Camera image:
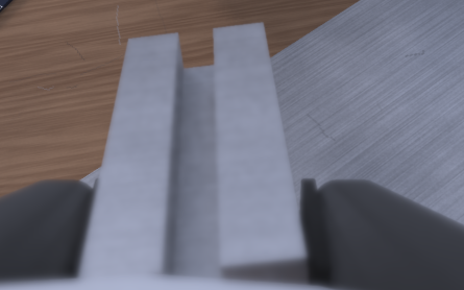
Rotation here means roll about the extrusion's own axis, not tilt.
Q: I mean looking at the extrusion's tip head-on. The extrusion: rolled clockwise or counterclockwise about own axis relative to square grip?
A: clockwise
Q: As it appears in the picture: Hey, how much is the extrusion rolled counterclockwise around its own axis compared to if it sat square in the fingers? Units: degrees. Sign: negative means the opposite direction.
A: 7
